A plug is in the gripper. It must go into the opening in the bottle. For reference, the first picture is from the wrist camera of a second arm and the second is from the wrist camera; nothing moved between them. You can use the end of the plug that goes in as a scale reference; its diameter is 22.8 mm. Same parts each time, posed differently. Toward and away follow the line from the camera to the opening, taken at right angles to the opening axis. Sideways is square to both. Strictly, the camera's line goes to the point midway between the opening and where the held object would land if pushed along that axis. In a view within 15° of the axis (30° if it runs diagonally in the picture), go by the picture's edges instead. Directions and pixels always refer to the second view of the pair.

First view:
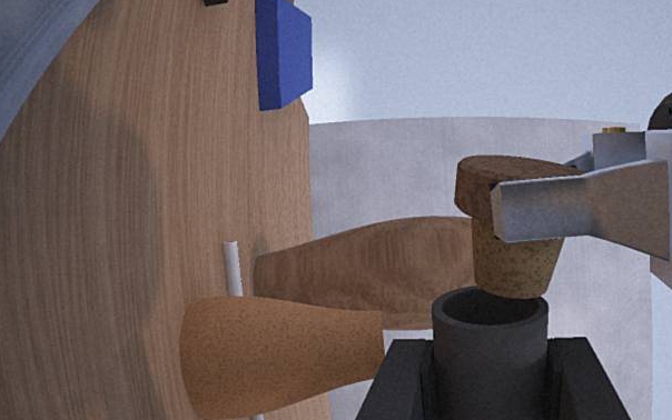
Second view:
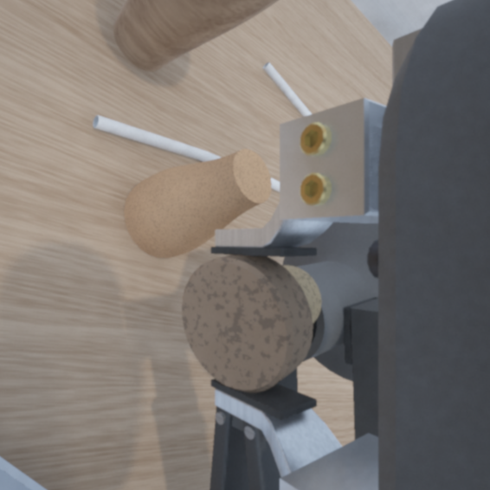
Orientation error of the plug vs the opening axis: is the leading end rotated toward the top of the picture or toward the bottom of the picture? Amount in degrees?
up, 6 degrees

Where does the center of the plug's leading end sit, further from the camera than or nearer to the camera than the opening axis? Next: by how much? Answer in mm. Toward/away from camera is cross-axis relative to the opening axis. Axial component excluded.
nearer, 7 mm

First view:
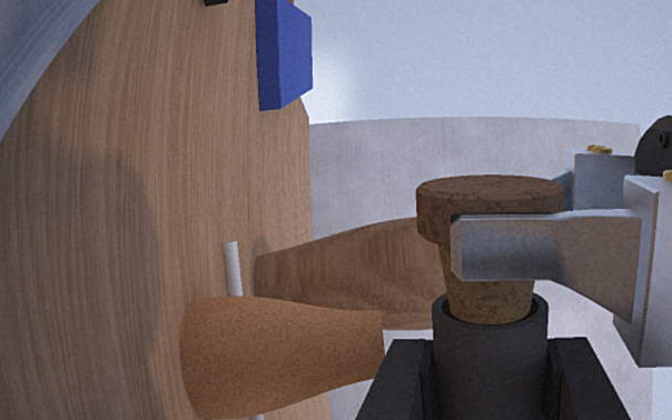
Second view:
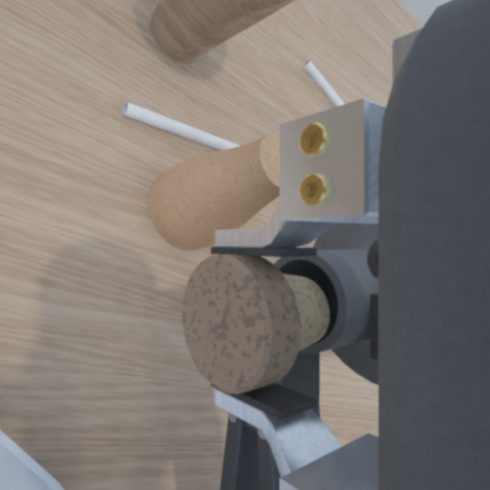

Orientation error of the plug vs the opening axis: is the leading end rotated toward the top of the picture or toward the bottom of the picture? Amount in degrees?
0 degrees

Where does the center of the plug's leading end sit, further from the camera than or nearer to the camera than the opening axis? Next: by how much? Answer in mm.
further, 1 mm

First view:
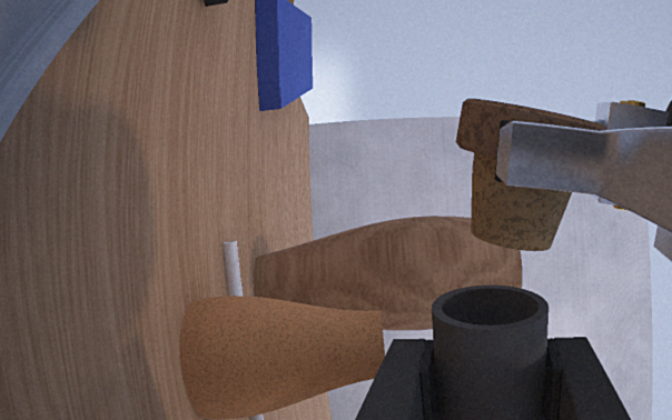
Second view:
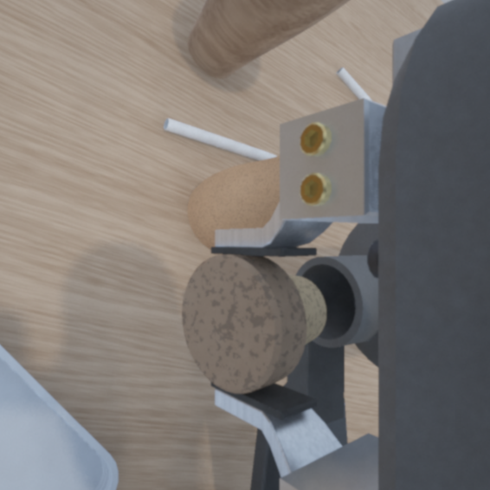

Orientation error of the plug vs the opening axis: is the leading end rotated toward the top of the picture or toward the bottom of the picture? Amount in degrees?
up, 2 degrees

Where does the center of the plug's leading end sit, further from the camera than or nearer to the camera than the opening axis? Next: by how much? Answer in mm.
nearer, 5 mm

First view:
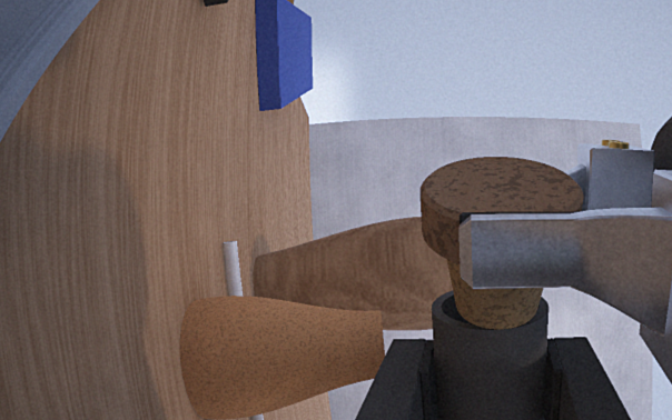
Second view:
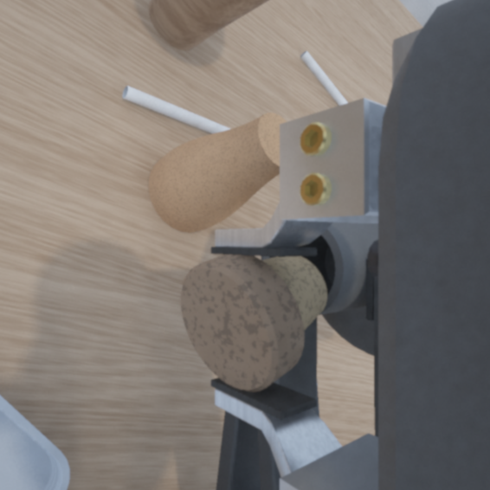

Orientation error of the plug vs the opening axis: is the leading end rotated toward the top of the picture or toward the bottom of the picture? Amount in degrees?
up, 16 degrees

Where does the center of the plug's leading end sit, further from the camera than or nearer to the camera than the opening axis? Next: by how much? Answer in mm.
nearer, 1 mm
